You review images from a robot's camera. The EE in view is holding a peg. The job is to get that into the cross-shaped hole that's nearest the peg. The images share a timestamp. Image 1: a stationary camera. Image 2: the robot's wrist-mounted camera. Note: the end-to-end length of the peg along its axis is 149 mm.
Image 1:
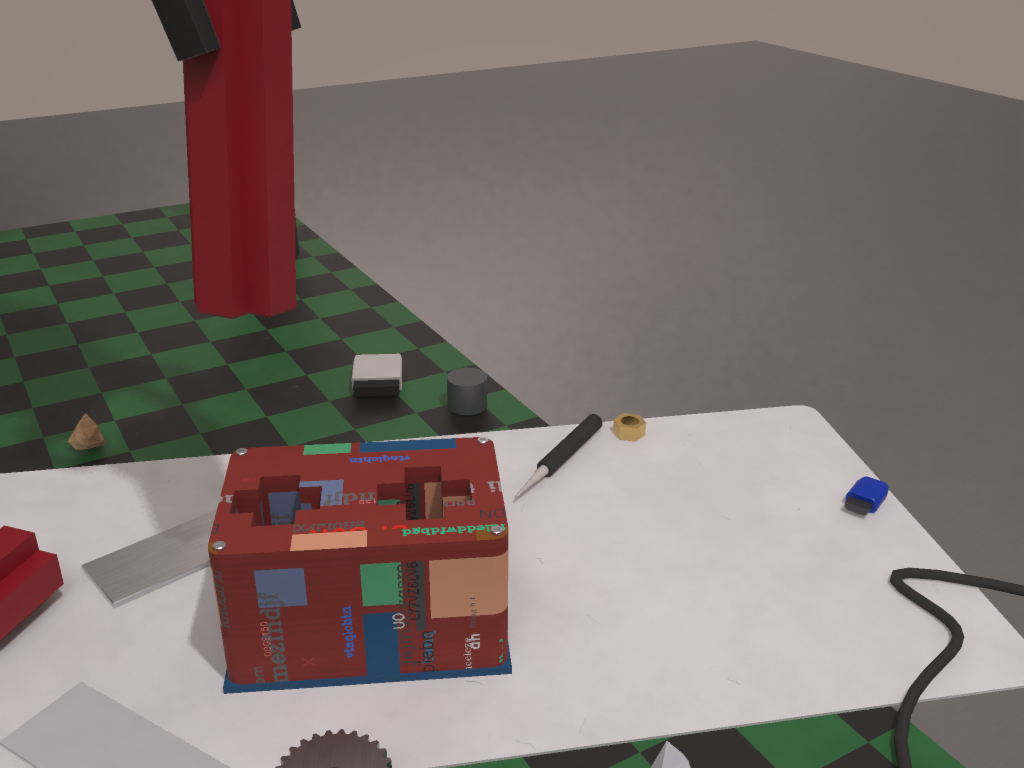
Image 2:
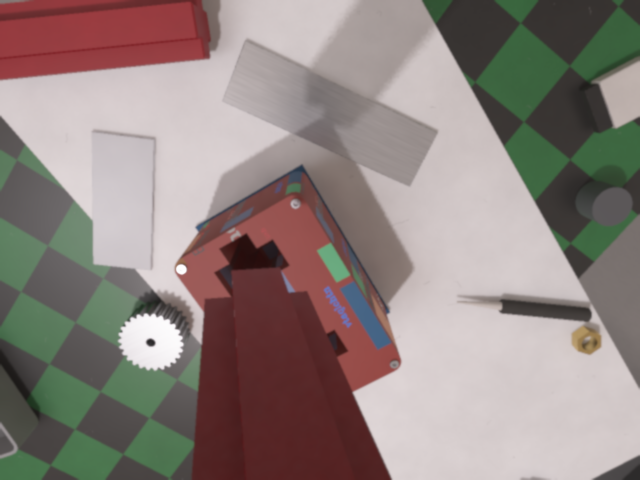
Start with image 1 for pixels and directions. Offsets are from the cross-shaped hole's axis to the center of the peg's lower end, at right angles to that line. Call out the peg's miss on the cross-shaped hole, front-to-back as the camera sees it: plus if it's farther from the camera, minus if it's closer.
+21 mm
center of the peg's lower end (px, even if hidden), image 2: (257, 315)
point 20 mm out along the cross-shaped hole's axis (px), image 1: (272, 464)
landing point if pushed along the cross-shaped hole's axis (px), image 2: (273, 244)
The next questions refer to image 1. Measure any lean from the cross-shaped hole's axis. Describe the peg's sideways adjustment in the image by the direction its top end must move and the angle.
Left, 5°
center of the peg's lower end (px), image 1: (245, 307)
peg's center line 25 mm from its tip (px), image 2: (262, 343)
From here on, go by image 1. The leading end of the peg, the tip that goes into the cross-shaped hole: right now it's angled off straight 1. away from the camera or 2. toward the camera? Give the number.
2
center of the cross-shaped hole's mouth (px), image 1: (276, 499)
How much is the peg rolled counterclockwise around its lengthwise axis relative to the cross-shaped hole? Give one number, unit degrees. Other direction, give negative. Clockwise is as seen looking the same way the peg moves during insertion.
-30
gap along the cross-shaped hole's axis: 91 mm
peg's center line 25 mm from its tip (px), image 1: (243, 252)
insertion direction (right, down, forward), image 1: [-0.01, 0.88, 0.47]
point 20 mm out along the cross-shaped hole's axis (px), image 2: (247, 282)
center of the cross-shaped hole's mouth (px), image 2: (251, 269)
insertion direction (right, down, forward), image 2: [-0.02, -0.31, 0.95]
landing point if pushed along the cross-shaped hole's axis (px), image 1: (266, 477)
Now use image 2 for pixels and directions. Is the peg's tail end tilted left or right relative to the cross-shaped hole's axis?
right
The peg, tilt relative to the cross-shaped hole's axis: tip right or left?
left
